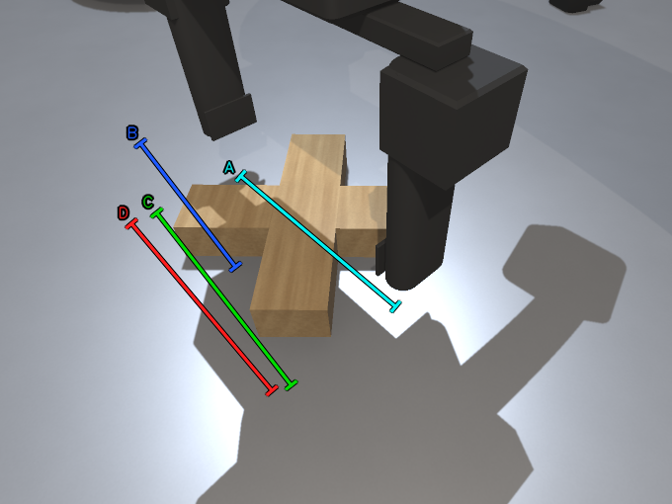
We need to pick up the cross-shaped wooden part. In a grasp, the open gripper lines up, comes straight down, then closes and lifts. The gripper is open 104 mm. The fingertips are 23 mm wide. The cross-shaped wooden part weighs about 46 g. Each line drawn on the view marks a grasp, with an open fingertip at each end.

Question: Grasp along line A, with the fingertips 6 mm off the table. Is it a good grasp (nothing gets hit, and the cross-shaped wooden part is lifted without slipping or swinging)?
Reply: Yes
